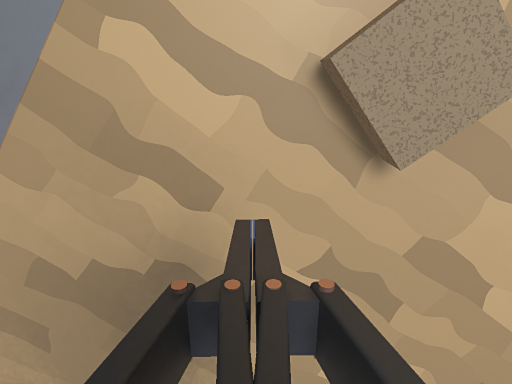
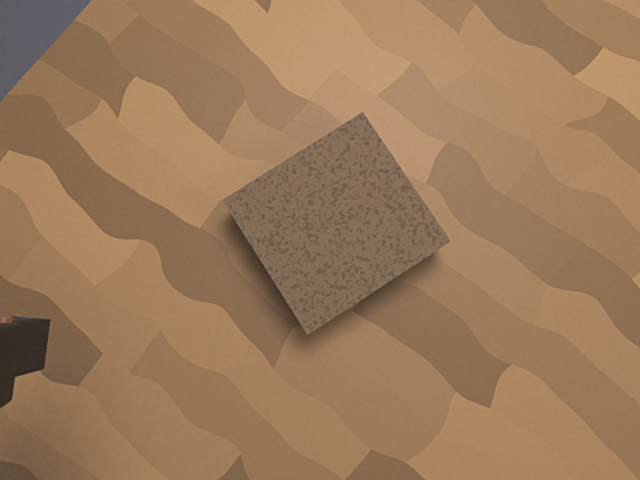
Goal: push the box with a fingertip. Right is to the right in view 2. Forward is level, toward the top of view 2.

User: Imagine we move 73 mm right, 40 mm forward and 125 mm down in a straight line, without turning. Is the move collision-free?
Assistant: No
